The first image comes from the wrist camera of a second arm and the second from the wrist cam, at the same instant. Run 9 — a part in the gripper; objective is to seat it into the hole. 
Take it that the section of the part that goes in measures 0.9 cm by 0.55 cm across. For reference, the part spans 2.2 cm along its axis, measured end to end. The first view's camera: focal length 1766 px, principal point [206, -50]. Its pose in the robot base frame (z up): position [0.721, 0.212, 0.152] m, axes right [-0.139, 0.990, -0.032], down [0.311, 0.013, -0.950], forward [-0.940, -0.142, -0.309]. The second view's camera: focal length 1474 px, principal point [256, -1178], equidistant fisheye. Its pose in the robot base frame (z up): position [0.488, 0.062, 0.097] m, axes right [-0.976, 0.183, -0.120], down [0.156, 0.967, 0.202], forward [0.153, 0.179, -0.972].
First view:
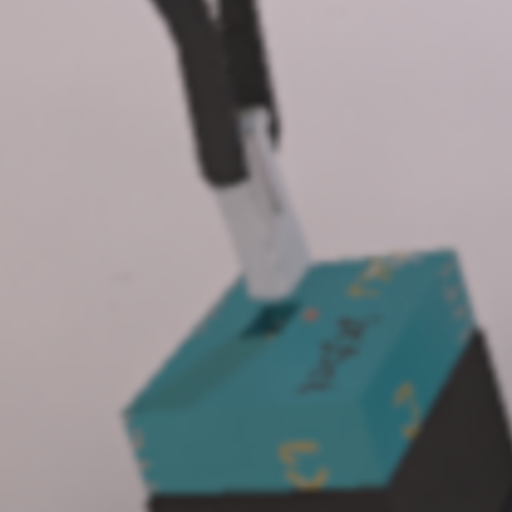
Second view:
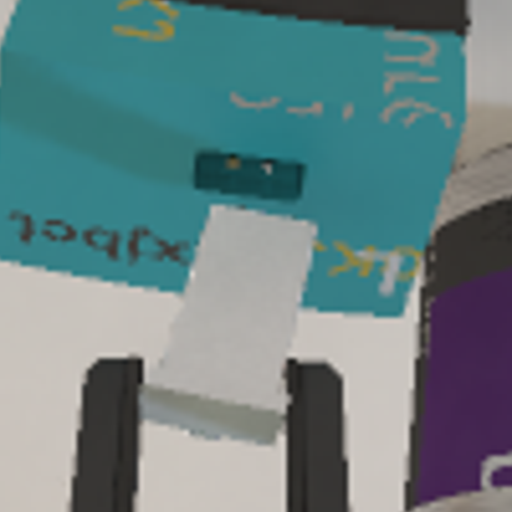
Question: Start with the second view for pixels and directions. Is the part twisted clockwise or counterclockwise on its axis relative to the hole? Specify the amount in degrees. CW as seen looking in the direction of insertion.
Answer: clockwise, 1 degree

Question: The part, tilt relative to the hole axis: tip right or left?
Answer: right

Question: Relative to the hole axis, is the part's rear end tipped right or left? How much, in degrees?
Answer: left, 5 degrees

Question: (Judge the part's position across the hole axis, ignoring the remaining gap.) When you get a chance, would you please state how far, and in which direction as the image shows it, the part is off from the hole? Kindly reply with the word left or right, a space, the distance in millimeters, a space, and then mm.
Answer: right 1.6 mm

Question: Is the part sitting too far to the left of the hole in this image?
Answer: No

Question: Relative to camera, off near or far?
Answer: Far

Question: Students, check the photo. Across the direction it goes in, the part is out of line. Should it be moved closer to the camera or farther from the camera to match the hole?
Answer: Closer
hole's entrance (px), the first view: [271, 319]
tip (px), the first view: [282, 280]
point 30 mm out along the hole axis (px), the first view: [205, 105]
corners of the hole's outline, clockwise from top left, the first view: [265, 304], [305, 300], [278, 335], [237, 339]
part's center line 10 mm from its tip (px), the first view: [258, 212]
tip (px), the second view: [261, 229]
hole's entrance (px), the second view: [248, 177]
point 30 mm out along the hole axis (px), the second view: [208, 437]
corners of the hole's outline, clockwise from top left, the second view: [197, 148], [308, 163], [299, 203], [190, 188]
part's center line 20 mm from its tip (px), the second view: [214, 397]
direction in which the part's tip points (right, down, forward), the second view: [0.17, 0.09, 0.98]
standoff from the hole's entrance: 4.5 mm
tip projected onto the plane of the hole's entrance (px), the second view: [265, 194]
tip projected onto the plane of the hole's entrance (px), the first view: [292, 311]

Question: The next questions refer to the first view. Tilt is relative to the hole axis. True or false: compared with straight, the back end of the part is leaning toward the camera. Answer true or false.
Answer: true

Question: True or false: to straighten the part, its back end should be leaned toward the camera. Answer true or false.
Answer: false

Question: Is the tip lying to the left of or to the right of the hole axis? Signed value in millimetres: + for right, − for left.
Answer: 2.9

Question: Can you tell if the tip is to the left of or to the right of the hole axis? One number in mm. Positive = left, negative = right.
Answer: -2.9
